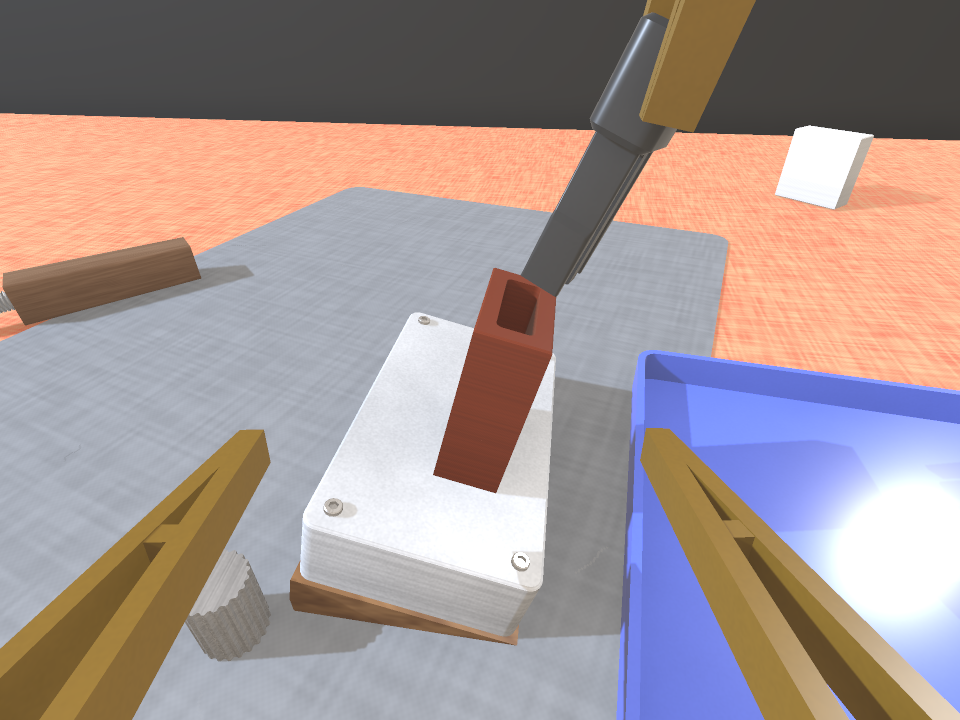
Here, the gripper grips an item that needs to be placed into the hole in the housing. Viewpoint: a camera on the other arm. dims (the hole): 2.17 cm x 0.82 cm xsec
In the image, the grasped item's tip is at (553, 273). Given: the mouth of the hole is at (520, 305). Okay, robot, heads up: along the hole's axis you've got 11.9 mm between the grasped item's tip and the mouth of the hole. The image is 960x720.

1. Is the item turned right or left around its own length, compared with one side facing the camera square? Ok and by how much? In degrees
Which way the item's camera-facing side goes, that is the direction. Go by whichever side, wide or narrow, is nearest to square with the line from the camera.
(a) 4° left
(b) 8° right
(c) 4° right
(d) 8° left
d
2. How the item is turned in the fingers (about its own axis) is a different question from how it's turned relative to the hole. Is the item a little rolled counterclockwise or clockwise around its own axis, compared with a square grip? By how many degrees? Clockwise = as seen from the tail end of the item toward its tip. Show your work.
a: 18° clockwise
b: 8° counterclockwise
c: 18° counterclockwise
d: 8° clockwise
Across its tip, its midline runs from (536, 263) to (569, 283)
Square in the fingers, that would run from (535, 265) to (570, 281)
So it's rolled about 18° clockwise
=> a
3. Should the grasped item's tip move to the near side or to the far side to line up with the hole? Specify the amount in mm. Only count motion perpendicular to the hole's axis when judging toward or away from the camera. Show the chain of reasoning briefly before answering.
Tip at (553, 273), hole at (520, 305)
Gap along the axis ≈ 11.9 mm
Pushed straight in, it lands at (535, 323)
Its miss has a component of 12.1 px to the near side
Scale that way ≈ 2.32 px/mm
Offset = 12.1 / 2.32 = 5.2 mm
=> far side, 5.2 mm
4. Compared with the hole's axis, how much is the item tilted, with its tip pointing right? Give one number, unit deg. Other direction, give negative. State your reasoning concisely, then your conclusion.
Tip at (553, 273)
20 mm back along its center line: (607, 176)
If it were straight, that would be at (590, 171)
The difference has a component of 18.2 px right
At about 5.83 px/mm, that's 18.2 / 5.83 = 3.1 mm
Its tail end leans asin(3.1 / 20) = 9° that way, so its tip points left
=> -9
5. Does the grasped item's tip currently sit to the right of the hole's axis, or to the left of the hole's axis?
right
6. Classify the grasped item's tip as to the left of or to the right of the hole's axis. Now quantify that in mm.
right, 4.2 mm
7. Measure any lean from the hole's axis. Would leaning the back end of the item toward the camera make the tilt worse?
No
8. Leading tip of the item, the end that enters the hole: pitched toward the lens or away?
Toward the lens
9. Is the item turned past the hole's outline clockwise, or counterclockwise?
clockwise
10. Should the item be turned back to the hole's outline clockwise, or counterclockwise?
counterclockwise
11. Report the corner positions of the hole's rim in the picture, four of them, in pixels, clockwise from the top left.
(507, 278), (541, 288), (534, 337), (495, 325)
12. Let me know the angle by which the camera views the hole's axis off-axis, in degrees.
61°
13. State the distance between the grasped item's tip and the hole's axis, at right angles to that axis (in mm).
6.7 mm
